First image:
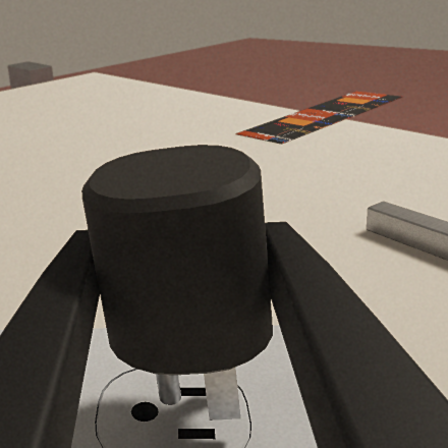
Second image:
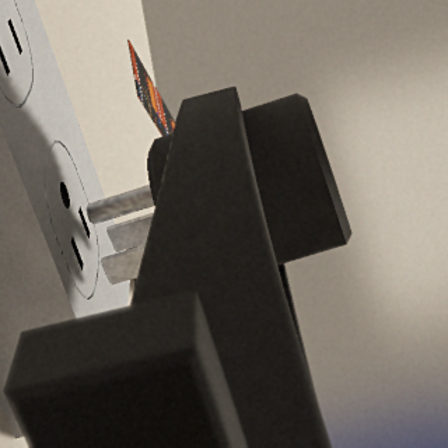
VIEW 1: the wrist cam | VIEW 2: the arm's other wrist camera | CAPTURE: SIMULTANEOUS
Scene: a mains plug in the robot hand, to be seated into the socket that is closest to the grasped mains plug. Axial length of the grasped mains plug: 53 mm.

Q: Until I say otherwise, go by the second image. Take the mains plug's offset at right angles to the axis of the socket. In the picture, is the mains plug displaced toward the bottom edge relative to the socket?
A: Yes
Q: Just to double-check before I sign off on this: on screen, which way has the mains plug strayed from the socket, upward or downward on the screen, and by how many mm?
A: Downward, 5 mm
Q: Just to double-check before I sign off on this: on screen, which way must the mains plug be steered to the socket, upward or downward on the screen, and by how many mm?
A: Upward, 5 mm
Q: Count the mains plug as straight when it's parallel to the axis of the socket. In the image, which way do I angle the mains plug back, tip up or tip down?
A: Tip up
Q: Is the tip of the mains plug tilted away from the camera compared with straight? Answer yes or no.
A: yes
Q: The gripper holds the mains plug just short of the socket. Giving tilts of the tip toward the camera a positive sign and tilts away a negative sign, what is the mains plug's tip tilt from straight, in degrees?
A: -2.0°
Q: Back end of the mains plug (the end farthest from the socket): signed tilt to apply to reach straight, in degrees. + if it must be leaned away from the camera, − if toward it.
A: 2.0°
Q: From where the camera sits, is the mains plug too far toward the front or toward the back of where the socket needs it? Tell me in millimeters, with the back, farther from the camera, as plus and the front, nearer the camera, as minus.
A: +2 mm
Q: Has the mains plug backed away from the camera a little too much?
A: Yes
